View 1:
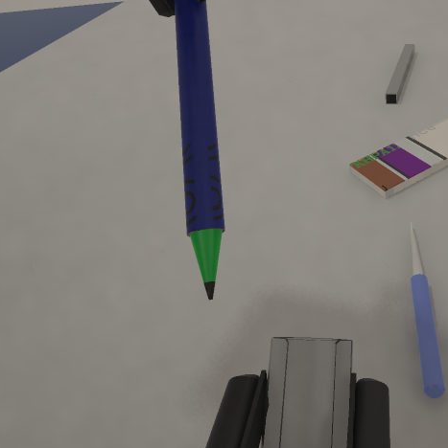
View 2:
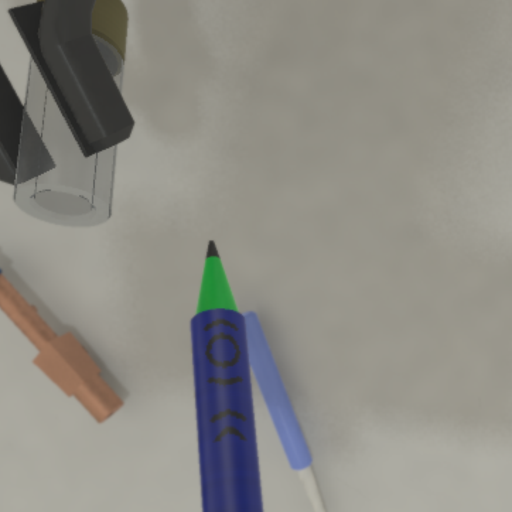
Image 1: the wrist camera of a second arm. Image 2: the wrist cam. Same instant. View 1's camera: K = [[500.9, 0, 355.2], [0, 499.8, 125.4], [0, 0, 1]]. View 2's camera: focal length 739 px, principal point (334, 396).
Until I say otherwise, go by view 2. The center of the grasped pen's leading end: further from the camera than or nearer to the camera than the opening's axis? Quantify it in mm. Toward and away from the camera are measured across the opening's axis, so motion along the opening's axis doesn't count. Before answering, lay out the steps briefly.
View 2: leading end at (211, 241), opening at (63, 206)
View 1: leading end at (210, 299), opening at (312, 339)
Let g be the gap along the axis, d the offset away from view 2's camera, and s the offset to the right in view 2
s ≈ 27.3 mm
In view 2 it looks 1.5 mm out along the axis: 0.91 g + 0.42 d - 0.04 s = 1.5
In view 1 it looks -25.8 mm across the axis (right is positive): 0.82 d - 0.58 s = -25.8
Solving: g = 8.5 mm, d = -12.2 mm
=> 12.2 mm nearer
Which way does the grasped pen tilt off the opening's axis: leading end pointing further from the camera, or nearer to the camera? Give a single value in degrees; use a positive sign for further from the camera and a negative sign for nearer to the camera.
11
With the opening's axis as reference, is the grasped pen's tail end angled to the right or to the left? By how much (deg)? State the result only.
5° right
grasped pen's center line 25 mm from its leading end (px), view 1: (204, 202)
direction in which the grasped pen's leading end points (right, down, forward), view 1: [0.18, 0.91, -0.37]
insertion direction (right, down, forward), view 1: [-0.03, 0.91, -0.42]
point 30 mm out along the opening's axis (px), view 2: (47, 356)
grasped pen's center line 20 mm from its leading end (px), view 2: (219, 338)
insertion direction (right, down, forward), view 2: [0.01, -0.98, 0.22]
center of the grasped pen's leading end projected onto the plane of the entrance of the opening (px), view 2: (213, 198)
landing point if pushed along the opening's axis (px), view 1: (205, 337)
